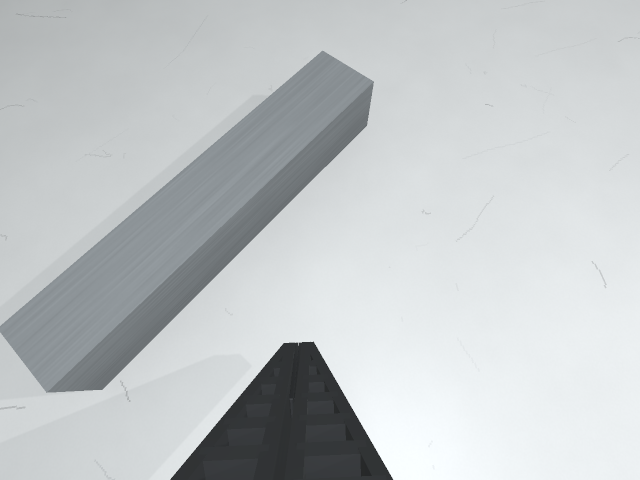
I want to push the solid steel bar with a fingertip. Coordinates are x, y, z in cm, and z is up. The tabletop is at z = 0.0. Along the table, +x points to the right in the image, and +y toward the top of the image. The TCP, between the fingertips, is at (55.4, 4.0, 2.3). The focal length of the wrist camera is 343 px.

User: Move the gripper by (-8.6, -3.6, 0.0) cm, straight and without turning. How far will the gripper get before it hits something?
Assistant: All the way

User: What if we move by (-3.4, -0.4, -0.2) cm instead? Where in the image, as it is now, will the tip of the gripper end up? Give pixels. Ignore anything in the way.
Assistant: (209, 361)
